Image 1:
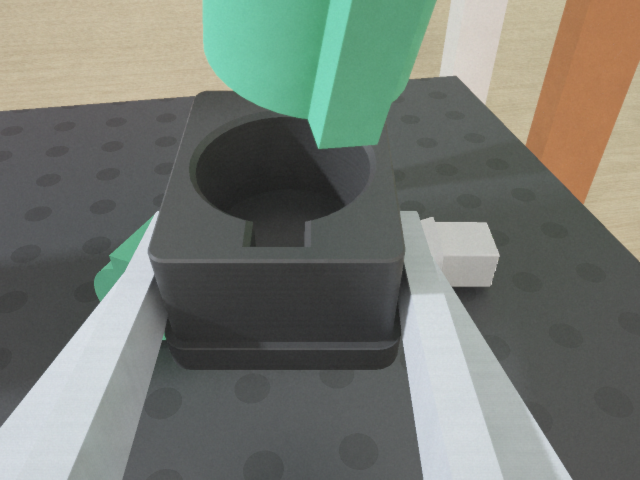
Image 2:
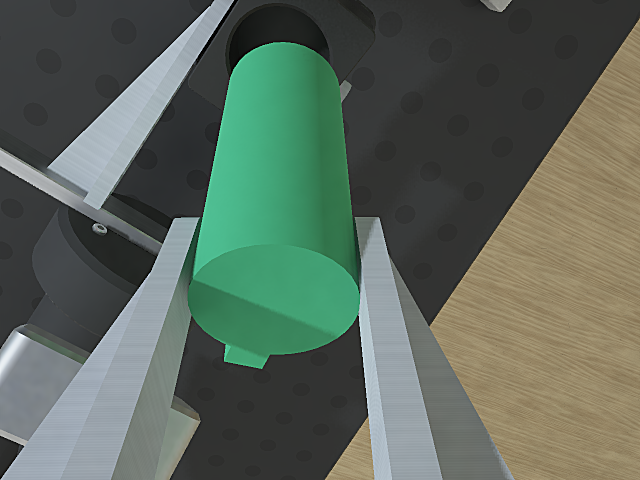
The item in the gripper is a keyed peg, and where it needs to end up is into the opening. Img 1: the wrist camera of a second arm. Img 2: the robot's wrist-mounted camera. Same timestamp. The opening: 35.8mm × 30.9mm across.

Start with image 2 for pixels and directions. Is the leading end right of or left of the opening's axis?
Right
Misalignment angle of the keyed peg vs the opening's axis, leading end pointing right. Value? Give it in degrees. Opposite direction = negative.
-6
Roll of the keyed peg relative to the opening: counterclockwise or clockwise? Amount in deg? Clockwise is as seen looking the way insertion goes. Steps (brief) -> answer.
Across its leading end, its midline runs from [230, 77] to [335, 113]
Matched to the opening, that would run from [237, 64] to [327, 124]
So it's rolled about 16° counterclockwise
=> 16 degrees counterclockwise
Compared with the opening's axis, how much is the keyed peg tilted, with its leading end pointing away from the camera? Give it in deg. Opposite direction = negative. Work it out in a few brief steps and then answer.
If it were straight, the keyed peg would be seen about 18° from end-on
It's seen about 29° from end-on
Its rear end leans 29 - 18 = 11° away from the camera, so its leading end points towards the camera
=> -11
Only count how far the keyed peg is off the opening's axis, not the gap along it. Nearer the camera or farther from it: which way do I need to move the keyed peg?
Nearer the camera.
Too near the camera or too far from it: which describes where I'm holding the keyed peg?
Too far from it.
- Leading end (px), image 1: [309, 49]
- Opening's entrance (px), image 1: [283, 160]
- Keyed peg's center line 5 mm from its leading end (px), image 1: [314, 18]
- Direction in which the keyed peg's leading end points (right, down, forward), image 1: [-0.16, 0.58, 0.79]
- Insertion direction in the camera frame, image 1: [0.00, 0.70, 0.71]
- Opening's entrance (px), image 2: [279, 61]
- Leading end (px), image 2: [284, 96]
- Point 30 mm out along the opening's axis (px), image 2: [269, 90]
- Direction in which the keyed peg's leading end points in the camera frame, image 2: [-0.02, -0.70, 0.72]
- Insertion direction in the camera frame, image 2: [0.02, -0.53, 0.85]
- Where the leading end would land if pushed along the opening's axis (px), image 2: [289, 75]
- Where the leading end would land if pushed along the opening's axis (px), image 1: [310, 165]
